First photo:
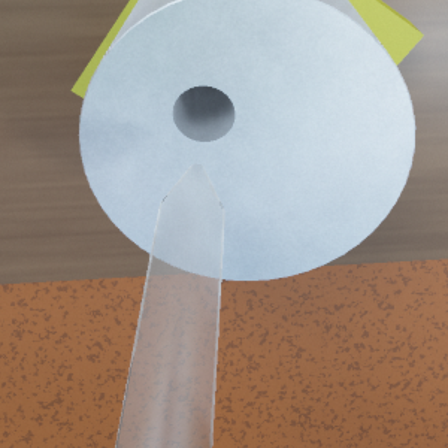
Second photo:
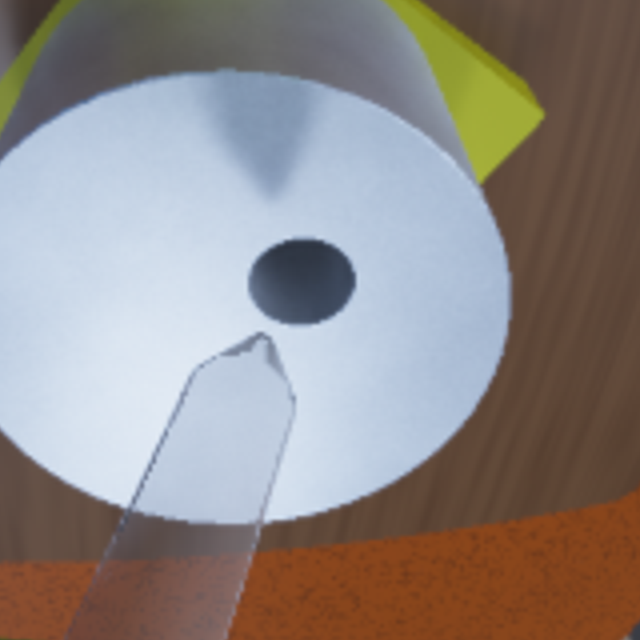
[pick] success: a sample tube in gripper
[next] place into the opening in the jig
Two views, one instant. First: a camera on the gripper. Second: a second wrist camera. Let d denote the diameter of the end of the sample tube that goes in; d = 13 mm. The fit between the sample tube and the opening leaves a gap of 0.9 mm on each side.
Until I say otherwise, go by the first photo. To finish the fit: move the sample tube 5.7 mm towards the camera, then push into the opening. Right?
Not yet. Swing the sample tube's rear end 13 degrees towards the camera, pivoting on its leading end. Then make that move, and slide it straight in.
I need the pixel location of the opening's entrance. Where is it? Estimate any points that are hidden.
(203, 114)
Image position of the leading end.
(197, 169)
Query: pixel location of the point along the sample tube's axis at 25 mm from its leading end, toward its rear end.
(184, 272)
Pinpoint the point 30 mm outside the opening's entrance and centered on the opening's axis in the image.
(195, 189)
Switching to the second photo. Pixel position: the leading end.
(261, 343)
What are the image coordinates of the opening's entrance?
(301, 283)
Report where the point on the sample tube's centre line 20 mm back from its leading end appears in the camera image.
(222, 448)
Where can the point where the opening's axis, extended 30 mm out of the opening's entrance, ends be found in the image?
(312, 435)
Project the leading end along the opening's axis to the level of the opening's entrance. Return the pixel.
(260, 276)
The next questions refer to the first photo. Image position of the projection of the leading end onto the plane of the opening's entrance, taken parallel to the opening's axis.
(200, 135)
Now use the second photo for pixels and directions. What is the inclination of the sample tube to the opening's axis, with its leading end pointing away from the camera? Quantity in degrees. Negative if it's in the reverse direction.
+3
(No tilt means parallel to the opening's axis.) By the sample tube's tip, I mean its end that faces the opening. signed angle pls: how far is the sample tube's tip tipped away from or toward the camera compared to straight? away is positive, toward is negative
+3°
